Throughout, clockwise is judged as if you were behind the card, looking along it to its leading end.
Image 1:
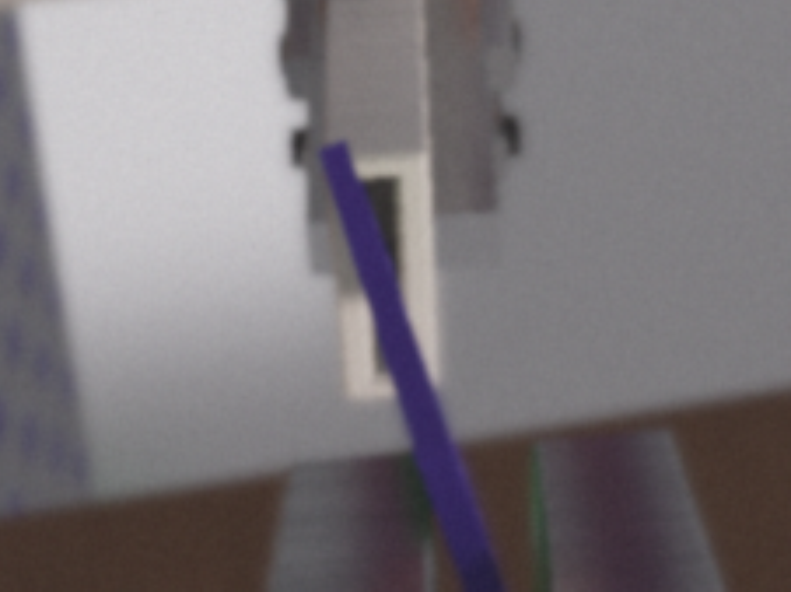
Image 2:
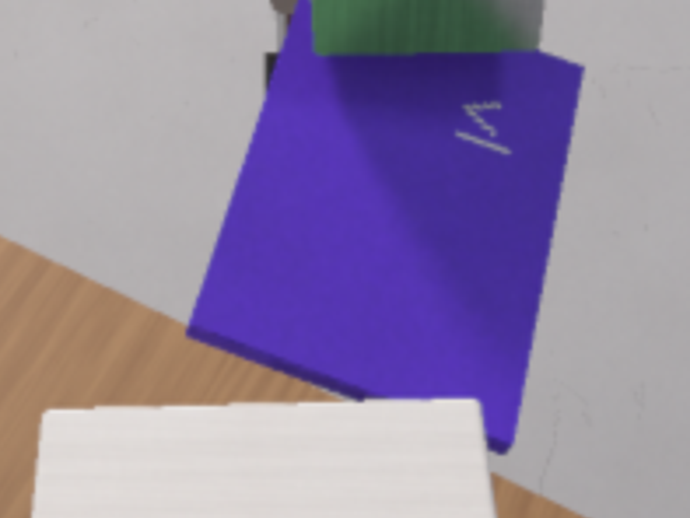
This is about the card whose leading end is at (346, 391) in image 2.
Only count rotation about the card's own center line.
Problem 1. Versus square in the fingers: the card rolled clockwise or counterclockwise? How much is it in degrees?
counterclockwise, 14°
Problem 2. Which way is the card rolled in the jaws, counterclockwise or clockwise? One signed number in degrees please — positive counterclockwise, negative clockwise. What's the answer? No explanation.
14
